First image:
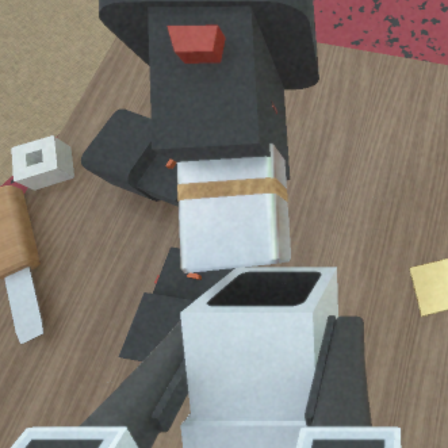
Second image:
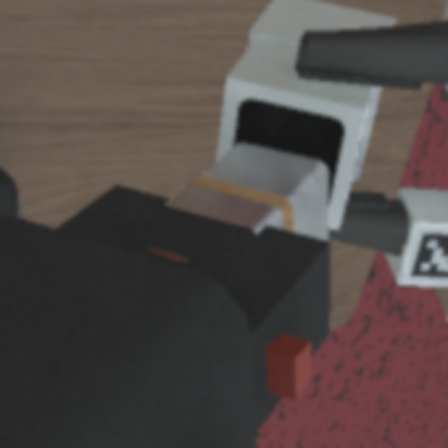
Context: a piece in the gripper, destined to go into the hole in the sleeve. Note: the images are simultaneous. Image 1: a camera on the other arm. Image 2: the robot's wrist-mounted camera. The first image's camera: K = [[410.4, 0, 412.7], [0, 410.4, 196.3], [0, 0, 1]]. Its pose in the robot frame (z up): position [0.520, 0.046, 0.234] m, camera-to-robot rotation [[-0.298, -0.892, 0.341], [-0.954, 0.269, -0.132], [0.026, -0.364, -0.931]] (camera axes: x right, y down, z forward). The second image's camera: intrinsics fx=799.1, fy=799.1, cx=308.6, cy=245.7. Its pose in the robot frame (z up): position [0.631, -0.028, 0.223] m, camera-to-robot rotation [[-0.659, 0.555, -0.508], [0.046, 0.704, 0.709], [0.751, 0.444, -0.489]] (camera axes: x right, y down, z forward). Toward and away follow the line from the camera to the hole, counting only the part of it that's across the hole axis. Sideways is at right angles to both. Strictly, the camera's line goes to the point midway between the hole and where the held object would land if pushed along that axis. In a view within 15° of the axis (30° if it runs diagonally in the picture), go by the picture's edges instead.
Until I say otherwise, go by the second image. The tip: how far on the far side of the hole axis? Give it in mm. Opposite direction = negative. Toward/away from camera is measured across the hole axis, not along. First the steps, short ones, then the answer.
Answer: The second image: tip at (283, 195), hole at (285, 157)
The first image: tip at (242, 266), hole at (269, 287)
Let g be the gap along the axis, d the offset away from the second image's camera, and s the offset to the right in the second image
s ≈ 2.7 mm
In the second image it looks 6.9 mm out along the axis: 0.46 g + 0.89 d - 0.02 s = 6.9
In the first image it looks 5.3 mm out along the axis: 0.93 g + 0.19 d - 0.3 s = 5.3
Solving: g = 5.6 mm, d = 4.9 mm
Answer: 4.9
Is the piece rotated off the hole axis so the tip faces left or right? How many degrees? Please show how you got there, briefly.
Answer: Tip at (283, 195)
50 mm back along its center line: (126, 351)
If it were straight, that would be at (217, 357)
The difference has a component of 88.2 px left
At about 6.91 px/mm, that's 88.2 / 6.91 = 12.8 mm
Its back end leans asin(12.8 / 50) = 15° that way, so its tip points right
Answer: right, 15 degrees
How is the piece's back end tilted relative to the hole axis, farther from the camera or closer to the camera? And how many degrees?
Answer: farther, 9 degrees
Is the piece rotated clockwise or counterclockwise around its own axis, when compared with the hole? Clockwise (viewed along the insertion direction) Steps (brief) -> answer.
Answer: Across its tip, its midline runs from (241, 185) to (327, 206)
Matched to the hole, that would run from (241, 178) to (327, 213)
So it's rolled about 10° counterclockwise
Answer: counterclockwise
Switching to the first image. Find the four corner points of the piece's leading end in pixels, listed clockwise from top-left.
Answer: (181, 273), (211, 269), (290, 261), (277, 263)
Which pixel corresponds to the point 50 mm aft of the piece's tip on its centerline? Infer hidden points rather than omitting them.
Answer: (231, 60)
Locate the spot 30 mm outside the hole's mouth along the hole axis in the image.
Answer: (261, 160)
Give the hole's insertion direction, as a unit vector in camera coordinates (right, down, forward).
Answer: [0.00, 0.99, 0.17]
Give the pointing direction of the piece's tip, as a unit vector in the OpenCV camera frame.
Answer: [0.10, 0.99, -0.11]
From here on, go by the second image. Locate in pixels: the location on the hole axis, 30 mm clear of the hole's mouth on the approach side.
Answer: (251, 233)
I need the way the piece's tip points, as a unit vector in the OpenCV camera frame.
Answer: [0.45, -0.51, 0.74]
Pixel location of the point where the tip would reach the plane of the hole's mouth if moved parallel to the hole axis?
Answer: (288, 182)
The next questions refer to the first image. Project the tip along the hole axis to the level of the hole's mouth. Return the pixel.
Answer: (243, 289)
